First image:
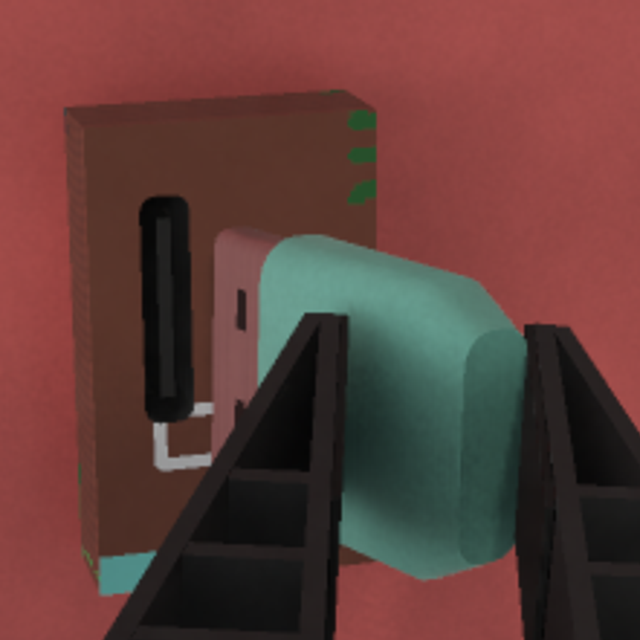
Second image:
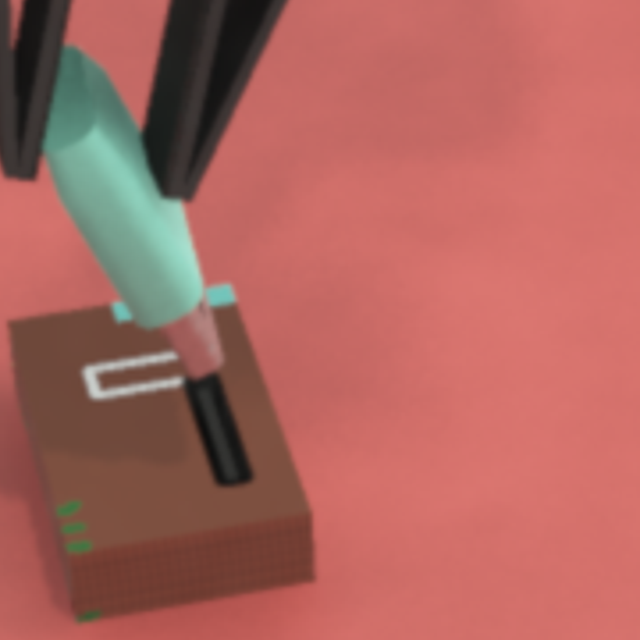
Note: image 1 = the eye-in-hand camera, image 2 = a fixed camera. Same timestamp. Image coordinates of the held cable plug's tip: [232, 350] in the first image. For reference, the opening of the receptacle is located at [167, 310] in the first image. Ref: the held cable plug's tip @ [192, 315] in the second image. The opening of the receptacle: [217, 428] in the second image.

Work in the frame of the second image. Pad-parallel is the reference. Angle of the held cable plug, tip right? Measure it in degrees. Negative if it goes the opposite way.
39
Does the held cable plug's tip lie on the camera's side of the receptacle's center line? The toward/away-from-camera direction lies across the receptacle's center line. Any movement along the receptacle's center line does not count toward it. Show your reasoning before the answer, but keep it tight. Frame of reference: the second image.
The second image: tip at [192, 315], receptacle at [217, 428]
The first image: tip at [232, 350], receptacle at [167, 310]
Let g be the gap along the axis, d the offset away from the second image's camera, and s the offset to the right in the second image
s ≈ -2.1 mm
In the second image it looks 14.3 mm out along the axis: 0.79 g + 0.61 d = 14.3
In the first image it looks 2.6 mm across the axis (right is positive): -0.69 d - 0.73 s = 2.6
Solving: g = 19.3 mm, d = -1.5 mm
Answer: yes
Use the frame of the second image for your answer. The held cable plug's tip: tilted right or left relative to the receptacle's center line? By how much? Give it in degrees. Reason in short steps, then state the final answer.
Tip at [192, 315]
30 mm back along its center line: [88, 143]
If it were straight, that would be at [177, 111]
The difference has a component of 91.0 px left
At about 8.39 px/mm, that's 91.0 / 8.39 = 10.8 mm
Its back end leans asin(10.8 / 30) = 21° that way, so its tip points right
Answer: 21° right
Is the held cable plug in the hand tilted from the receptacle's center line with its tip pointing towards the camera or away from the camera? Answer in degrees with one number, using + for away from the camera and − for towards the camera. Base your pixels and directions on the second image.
5
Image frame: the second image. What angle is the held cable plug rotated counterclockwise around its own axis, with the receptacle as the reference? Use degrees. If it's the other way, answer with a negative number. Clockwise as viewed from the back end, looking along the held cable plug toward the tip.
-3
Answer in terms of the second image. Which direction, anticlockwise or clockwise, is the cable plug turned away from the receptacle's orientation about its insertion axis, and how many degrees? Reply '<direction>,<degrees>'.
clockwise,3
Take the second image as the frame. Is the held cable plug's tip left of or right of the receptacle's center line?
left
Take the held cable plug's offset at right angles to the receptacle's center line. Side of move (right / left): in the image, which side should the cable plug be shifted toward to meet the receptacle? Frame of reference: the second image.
Right
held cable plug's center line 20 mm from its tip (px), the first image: [361, 398]
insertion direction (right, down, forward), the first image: [-0.29, -0.25, 0.93]
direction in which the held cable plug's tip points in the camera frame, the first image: [-0.62, -0.18, 0.76]
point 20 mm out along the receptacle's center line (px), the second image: [208, 302]
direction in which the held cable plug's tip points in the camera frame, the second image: [0.40, 0.65, 0.64]
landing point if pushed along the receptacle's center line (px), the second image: [201, 436]
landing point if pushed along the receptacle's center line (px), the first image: [188, 297]
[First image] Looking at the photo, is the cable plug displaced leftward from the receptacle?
No
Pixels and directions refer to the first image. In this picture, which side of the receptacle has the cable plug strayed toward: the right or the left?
It has strayed toward the right.
